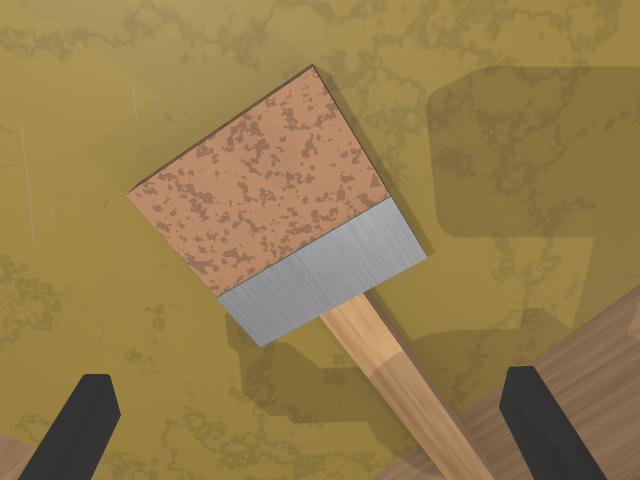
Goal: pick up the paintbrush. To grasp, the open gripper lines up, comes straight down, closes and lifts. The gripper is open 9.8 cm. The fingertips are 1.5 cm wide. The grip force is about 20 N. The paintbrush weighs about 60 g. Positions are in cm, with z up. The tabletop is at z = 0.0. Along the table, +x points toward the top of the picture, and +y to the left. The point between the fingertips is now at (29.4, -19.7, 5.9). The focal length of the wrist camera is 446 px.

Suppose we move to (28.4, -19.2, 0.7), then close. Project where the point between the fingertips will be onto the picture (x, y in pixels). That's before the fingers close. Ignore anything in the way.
(295, 305)

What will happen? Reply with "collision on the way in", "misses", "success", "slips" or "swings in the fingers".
success

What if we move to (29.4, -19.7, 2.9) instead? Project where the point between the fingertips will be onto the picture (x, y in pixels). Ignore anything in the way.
(310, 319)
